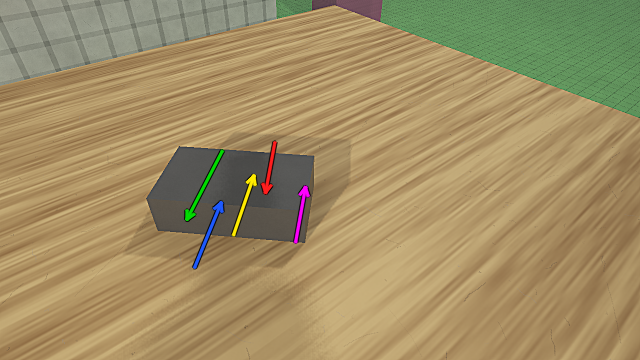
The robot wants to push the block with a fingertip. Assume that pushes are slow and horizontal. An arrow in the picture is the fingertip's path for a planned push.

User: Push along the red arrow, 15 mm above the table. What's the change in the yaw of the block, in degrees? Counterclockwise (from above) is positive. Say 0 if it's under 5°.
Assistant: -29
